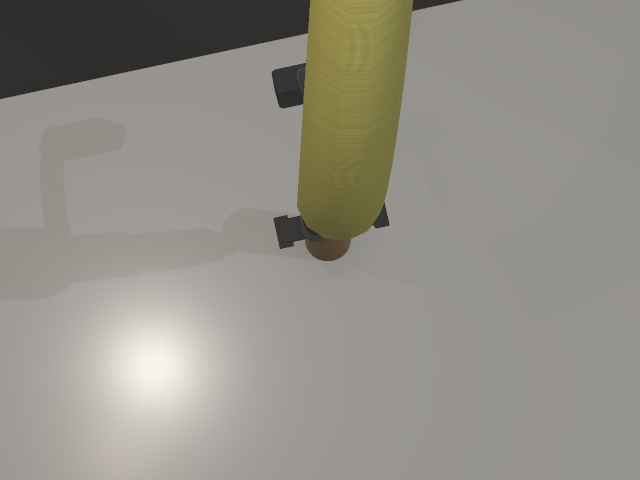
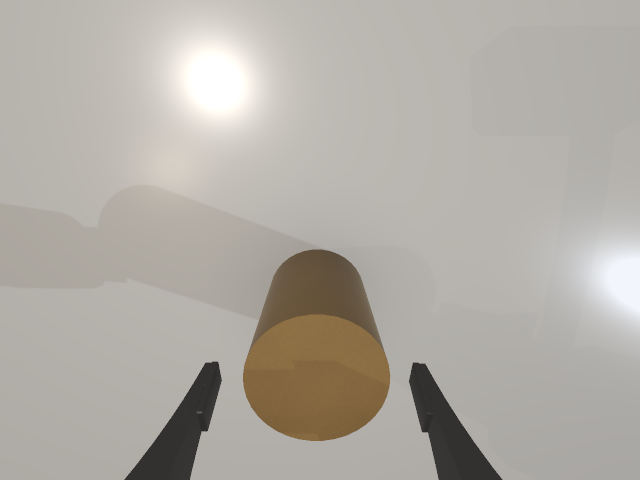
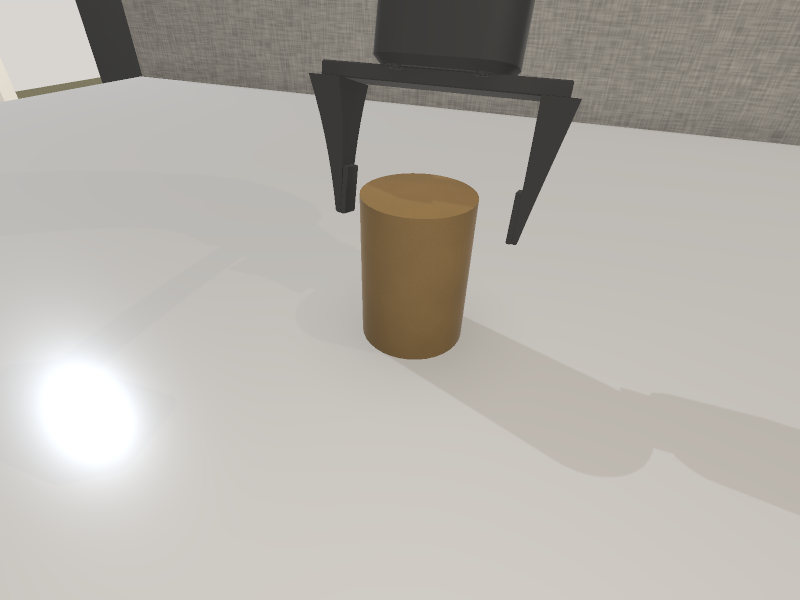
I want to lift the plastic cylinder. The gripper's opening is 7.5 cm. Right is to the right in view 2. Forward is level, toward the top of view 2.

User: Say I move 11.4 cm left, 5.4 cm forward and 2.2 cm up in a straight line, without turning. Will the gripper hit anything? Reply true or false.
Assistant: true
